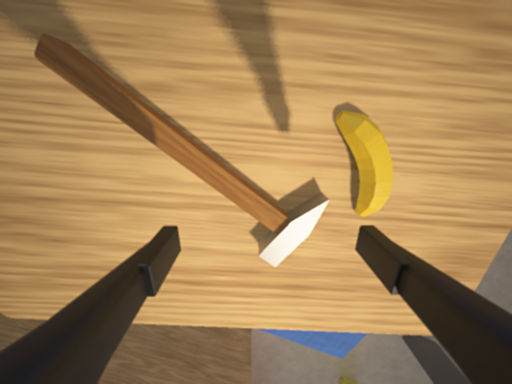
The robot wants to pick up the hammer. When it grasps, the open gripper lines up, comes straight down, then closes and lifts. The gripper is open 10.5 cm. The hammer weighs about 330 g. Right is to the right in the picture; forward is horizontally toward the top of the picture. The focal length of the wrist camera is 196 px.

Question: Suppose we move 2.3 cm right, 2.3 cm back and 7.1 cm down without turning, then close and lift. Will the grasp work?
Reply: Yes.

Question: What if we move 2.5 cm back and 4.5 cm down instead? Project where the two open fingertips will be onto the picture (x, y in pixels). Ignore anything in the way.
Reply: [202, 234] and [325, 234]

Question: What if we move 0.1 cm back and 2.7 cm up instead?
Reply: [159, 273] and [385, 272]

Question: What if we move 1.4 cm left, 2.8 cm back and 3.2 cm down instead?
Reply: [180, 245] and [312, 245]

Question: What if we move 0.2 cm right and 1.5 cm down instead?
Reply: [190, 225] and [348, 225]
